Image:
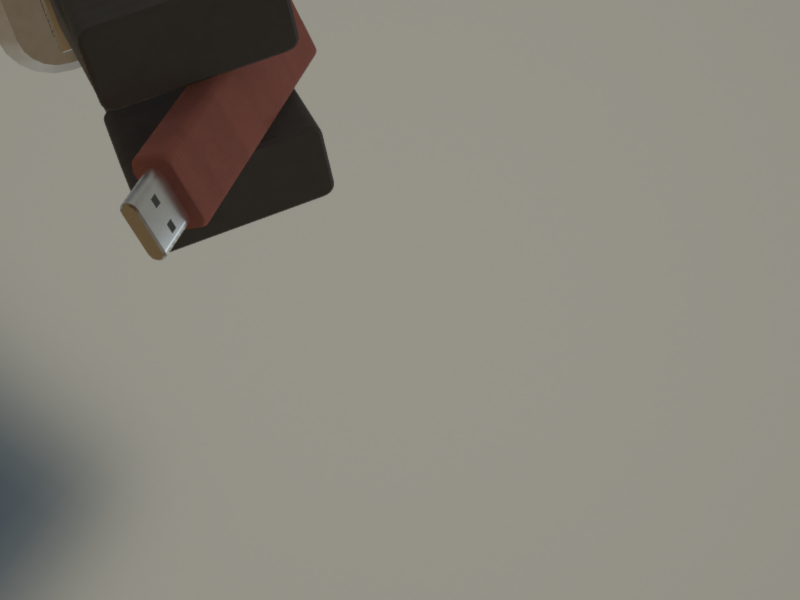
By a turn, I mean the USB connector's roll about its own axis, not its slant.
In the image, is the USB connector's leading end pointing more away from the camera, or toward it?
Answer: Toward

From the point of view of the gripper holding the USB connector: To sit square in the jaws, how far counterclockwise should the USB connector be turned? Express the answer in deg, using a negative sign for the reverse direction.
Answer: 15

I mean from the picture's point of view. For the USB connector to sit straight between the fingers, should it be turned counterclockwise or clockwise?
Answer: Clockwise

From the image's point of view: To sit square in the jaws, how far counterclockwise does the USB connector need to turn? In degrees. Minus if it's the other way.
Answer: -15
